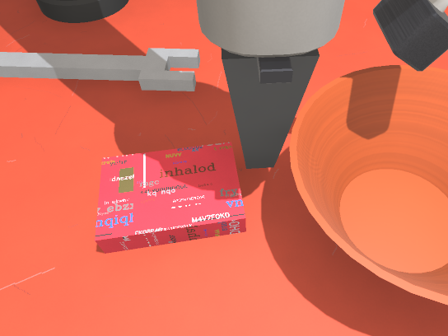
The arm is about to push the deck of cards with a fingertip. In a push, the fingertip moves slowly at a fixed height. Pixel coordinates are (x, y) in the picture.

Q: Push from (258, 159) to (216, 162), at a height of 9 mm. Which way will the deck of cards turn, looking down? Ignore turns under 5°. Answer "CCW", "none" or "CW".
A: CCW

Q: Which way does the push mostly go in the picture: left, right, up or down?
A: left
